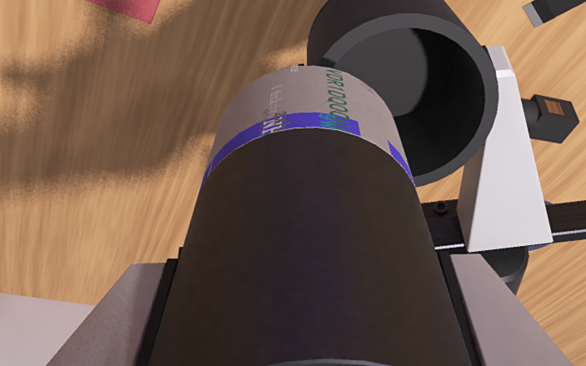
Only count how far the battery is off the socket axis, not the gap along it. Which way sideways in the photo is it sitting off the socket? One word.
left

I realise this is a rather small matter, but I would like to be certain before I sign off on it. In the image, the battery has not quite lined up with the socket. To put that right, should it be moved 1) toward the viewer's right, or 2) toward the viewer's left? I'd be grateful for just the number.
1
